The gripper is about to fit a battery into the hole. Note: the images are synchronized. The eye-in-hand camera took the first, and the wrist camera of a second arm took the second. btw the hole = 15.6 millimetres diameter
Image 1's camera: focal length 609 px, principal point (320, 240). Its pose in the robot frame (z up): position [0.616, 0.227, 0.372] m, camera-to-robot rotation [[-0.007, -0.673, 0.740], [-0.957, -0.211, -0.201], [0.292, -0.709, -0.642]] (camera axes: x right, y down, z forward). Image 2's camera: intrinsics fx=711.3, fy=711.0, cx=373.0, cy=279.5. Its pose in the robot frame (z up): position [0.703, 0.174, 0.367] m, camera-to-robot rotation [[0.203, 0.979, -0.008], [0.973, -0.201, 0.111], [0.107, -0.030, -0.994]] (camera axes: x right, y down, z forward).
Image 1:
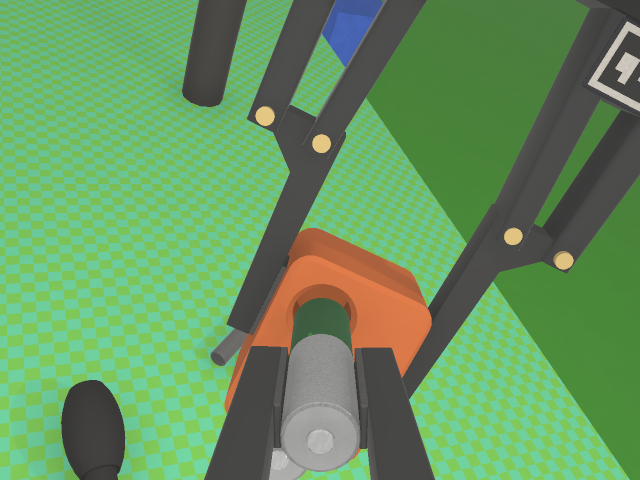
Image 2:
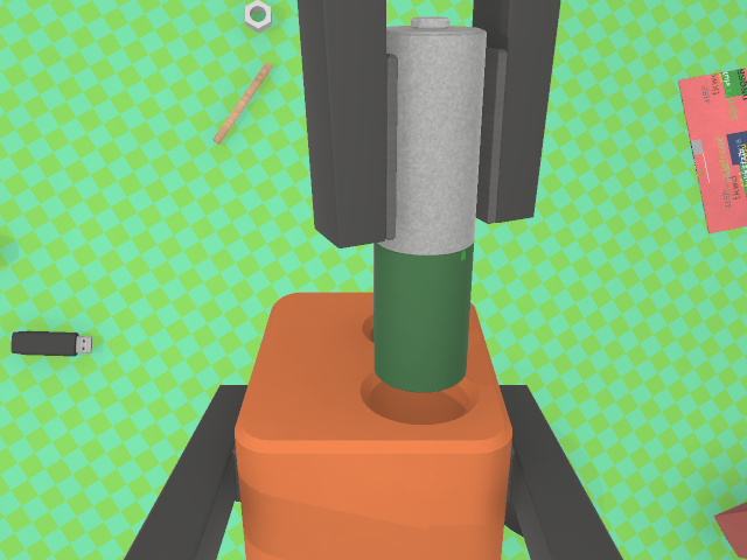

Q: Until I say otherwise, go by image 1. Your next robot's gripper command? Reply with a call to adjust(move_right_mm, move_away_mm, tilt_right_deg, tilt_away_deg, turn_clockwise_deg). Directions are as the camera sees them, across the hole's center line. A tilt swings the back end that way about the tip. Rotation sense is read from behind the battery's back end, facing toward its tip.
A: adjust(0.0, 0.0, 0, 0, 0)
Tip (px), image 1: (321, 323)
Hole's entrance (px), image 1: (321, 317)
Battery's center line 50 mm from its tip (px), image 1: (320, 438)
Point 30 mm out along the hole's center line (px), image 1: (321, 373)
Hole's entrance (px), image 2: (419, 390)
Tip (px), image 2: (419, 369)
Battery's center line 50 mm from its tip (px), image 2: (430, 28)
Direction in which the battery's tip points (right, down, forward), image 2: [0.00, 0.92, 0.39]
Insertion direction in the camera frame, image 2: [0.00, 0.92, 0.39]
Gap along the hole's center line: 3.8 mm
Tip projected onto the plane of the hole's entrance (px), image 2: (419, 390)
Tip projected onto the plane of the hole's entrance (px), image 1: (321, 317)
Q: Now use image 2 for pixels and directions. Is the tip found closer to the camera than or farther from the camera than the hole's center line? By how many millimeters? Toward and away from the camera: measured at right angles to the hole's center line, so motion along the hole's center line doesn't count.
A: 0.0 mm
